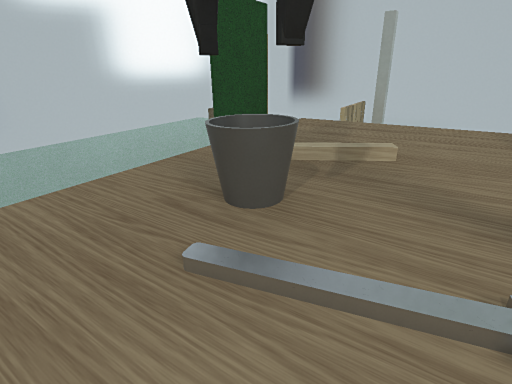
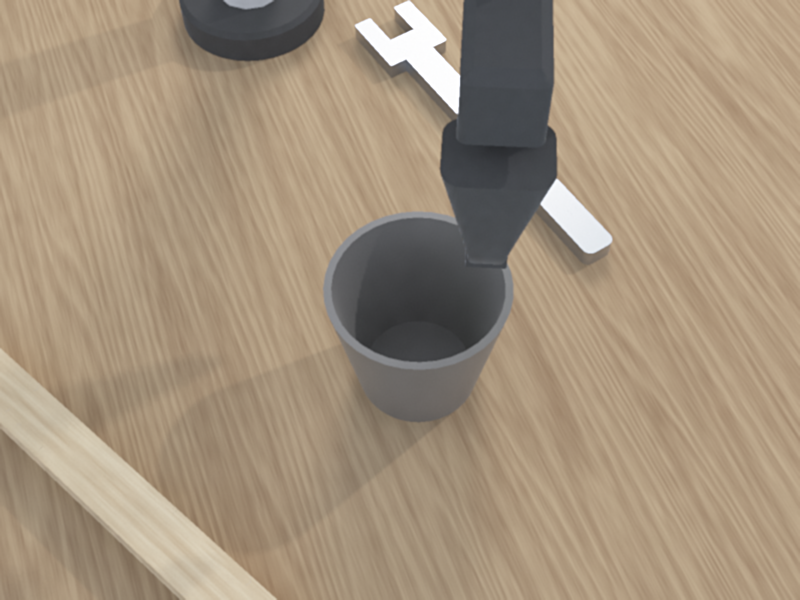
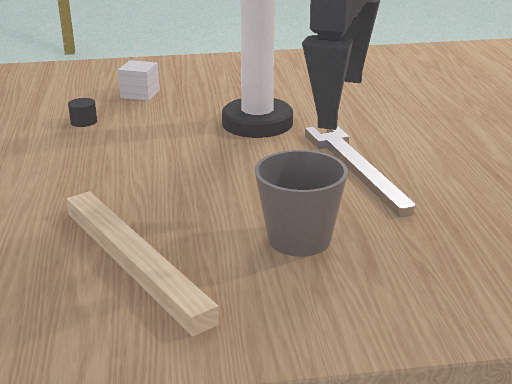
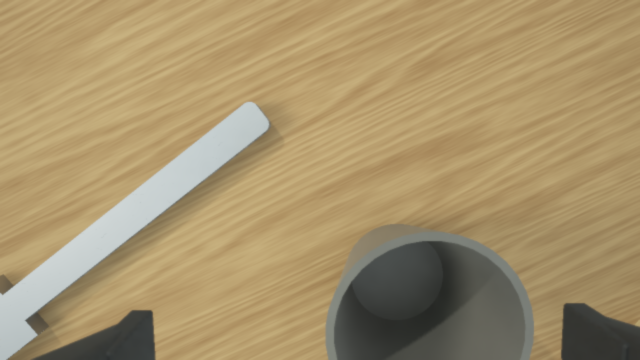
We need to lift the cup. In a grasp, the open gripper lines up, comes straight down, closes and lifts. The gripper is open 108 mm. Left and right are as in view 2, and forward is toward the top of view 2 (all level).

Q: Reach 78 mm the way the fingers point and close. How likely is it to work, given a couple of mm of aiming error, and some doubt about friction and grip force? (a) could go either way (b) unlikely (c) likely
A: b
